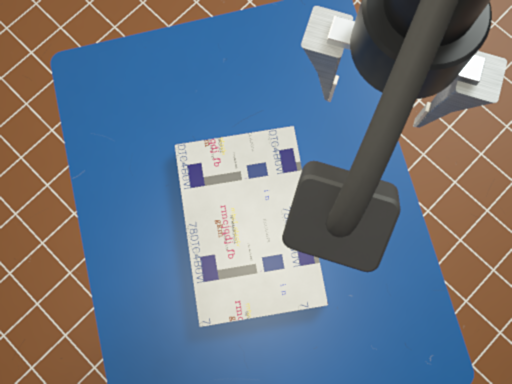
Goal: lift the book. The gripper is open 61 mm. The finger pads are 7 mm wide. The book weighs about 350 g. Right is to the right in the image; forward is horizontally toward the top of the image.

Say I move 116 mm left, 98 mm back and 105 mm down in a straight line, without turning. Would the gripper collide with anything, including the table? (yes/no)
no
